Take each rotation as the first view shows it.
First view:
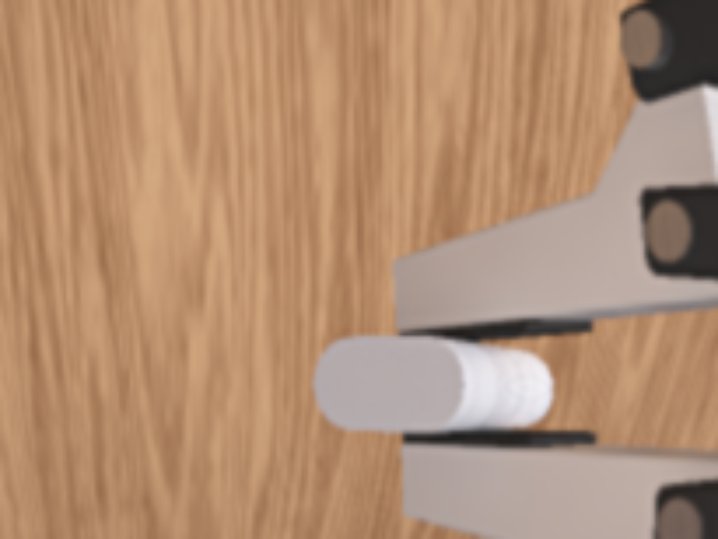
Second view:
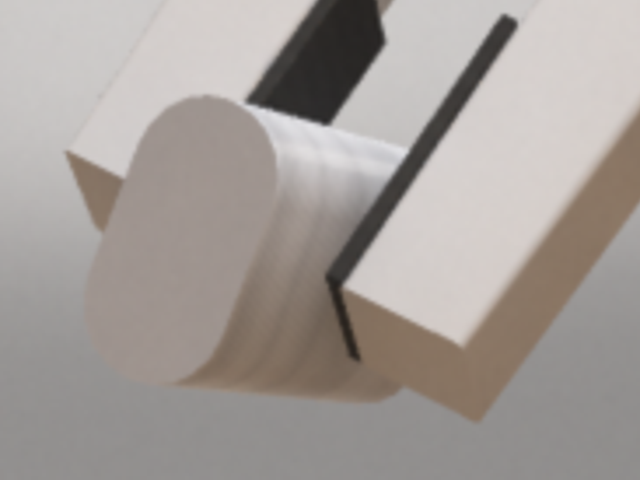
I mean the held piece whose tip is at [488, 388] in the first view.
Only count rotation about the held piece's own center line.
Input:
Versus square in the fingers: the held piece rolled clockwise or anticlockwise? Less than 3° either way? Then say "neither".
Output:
neither
